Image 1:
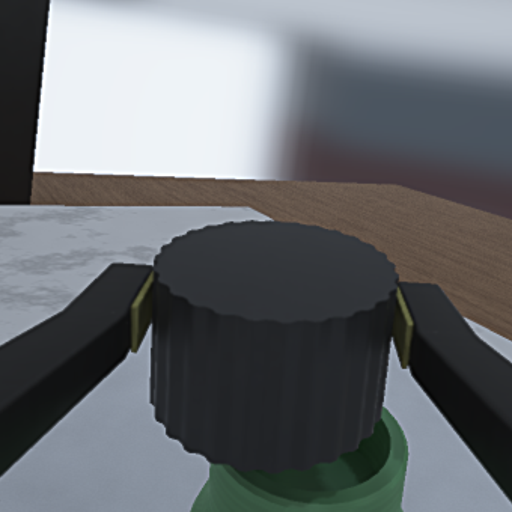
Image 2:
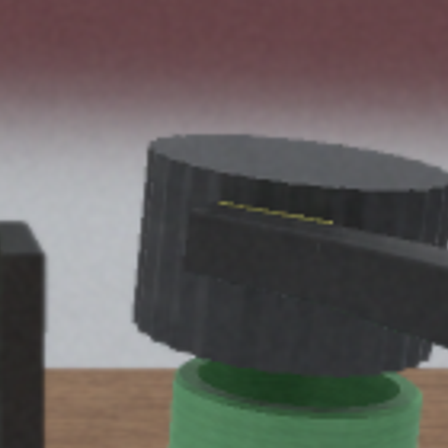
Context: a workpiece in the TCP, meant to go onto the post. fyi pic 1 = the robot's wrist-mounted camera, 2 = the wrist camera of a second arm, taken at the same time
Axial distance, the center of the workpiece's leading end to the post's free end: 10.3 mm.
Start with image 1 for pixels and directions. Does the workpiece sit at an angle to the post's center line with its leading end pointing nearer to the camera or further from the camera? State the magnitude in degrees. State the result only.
further, 2°
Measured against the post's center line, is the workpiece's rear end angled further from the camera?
no
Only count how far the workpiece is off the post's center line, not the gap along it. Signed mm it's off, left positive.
10.5 mm
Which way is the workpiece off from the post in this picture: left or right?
left
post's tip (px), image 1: (311, 429)
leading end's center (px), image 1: (268, 384)
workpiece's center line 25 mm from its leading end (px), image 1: (276, 280)
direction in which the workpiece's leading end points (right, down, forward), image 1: [-0.08, 0.97, 0.21]
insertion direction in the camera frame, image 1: [-0.10, 0.98, 0.17]
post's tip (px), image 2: (298, 379)
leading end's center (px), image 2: (281, 333)
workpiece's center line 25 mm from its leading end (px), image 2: (299, 187)
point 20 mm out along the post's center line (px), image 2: (309, 268)
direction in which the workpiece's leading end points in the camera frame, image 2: [-0.11, 0.95, 0.28]
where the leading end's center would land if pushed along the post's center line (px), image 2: (276, 391)
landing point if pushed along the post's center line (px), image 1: (264, 426)
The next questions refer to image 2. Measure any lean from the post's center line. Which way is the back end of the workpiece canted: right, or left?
It's canted right.
